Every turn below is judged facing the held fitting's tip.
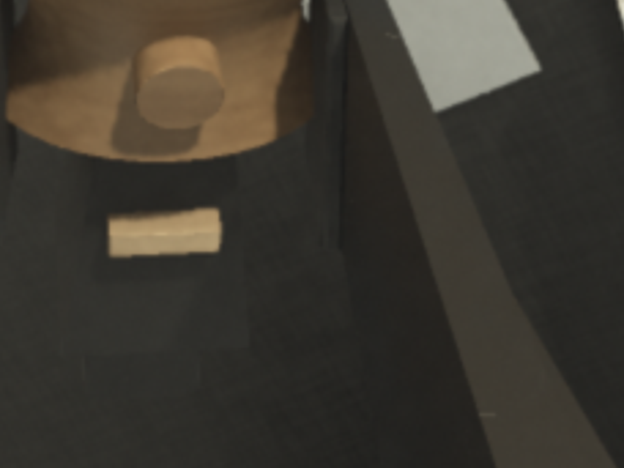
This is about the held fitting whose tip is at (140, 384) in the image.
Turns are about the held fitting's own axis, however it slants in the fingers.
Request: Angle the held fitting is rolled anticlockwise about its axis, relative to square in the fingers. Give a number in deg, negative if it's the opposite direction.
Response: -5.6

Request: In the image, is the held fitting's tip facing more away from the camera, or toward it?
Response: Away
